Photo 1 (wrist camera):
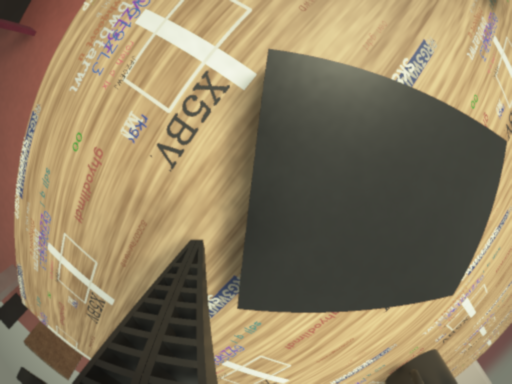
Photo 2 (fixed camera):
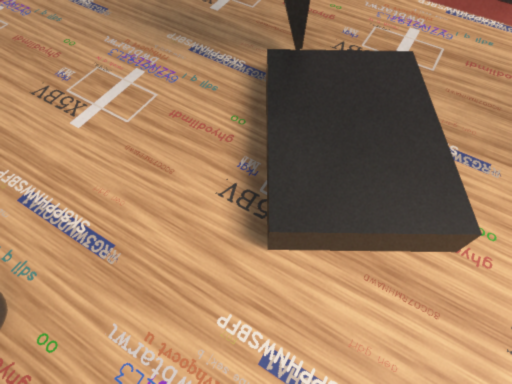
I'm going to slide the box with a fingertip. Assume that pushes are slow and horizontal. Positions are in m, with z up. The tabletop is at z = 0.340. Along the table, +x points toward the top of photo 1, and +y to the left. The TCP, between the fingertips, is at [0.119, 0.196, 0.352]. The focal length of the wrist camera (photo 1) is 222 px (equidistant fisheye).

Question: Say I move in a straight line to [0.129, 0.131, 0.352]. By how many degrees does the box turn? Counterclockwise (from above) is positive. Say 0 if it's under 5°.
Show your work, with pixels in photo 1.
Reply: The push goes from [197, 244] to [332, 224].
In photo 1, it goes mostly right.
The center of mass is at [400, 209].
The push's line passes through the center of mass.
Pushing right, through the center of mass, slides it with almost no turn.
Answer: 0

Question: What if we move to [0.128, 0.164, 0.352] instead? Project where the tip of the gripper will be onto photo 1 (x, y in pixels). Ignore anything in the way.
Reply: [265, 227]

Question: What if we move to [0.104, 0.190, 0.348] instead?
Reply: [213, 264]

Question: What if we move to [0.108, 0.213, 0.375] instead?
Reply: [153, 288]

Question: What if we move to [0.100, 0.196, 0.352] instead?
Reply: [202, 274]
